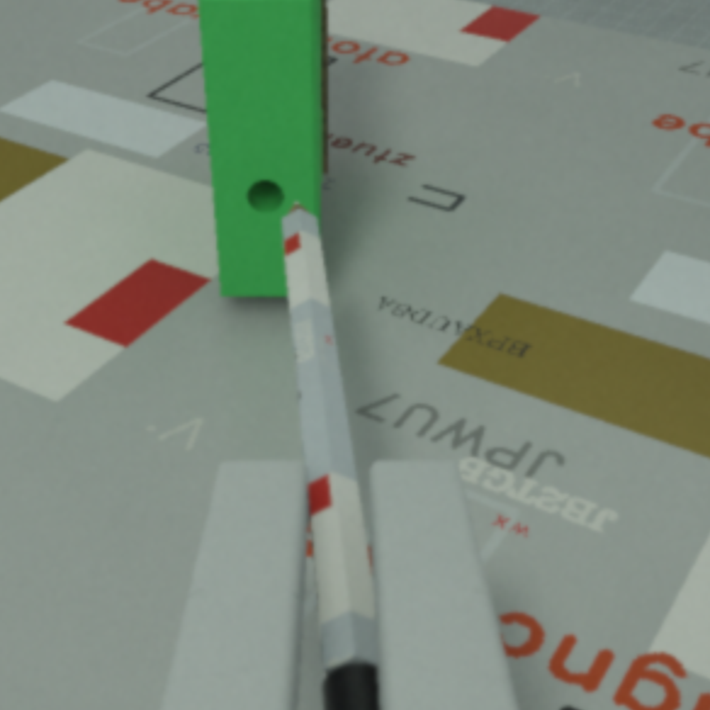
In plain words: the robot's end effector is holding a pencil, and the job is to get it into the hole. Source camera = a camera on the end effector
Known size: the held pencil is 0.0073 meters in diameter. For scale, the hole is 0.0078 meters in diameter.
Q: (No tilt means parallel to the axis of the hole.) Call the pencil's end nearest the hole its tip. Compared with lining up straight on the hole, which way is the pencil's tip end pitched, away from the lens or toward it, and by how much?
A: Away from the lens, 6°

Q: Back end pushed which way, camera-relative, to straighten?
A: Away from the camera.

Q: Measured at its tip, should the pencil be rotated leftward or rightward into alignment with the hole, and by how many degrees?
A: Rightward, 4°

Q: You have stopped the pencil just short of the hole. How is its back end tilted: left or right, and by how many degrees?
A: Right, 4°

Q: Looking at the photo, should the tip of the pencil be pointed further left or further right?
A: It should be pointed further right.

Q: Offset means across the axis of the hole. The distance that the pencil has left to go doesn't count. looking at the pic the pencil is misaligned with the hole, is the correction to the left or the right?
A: to the left

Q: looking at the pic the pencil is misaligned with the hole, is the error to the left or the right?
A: to the right

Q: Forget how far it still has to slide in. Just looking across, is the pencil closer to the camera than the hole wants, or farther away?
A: closer

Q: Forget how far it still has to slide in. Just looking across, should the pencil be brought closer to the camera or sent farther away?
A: farther away
